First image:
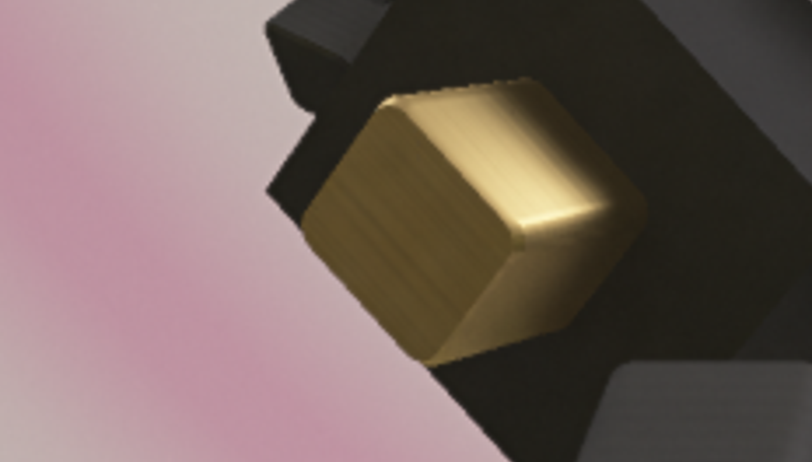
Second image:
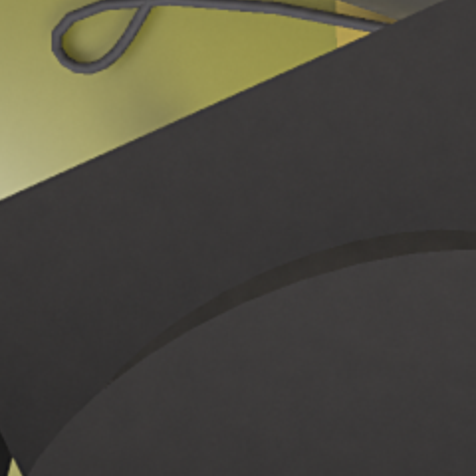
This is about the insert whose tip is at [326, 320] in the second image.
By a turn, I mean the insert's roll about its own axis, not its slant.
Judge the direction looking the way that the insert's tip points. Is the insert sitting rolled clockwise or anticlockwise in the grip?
Anticlockwise
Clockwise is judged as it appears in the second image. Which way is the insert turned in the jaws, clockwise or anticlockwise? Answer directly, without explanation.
Anticlockwise
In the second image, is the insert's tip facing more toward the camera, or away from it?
Away
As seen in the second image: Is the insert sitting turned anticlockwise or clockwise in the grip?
Anticlockwise
